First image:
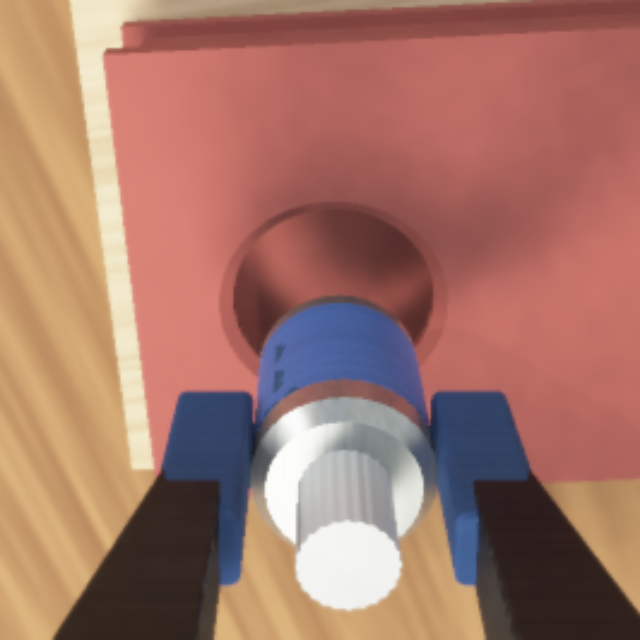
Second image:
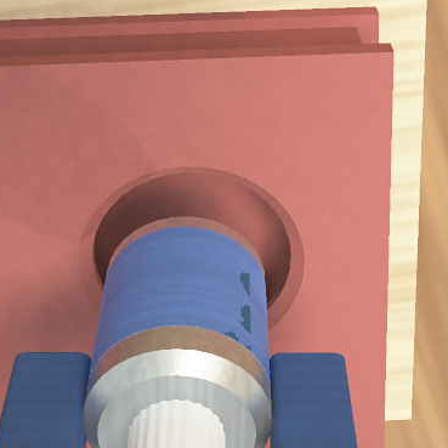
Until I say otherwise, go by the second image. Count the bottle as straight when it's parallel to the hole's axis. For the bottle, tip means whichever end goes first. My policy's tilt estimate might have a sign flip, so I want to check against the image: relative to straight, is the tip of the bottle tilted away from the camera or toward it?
The tip is tilted toward the camera.
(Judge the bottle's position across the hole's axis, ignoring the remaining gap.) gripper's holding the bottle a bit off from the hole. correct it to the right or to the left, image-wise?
to the right
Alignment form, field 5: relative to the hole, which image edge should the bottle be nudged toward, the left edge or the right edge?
Right edge
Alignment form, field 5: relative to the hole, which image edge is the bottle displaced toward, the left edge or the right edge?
Left edge
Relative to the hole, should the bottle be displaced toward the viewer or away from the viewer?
Away from the viewer
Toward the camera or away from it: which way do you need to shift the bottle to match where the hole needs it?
Away
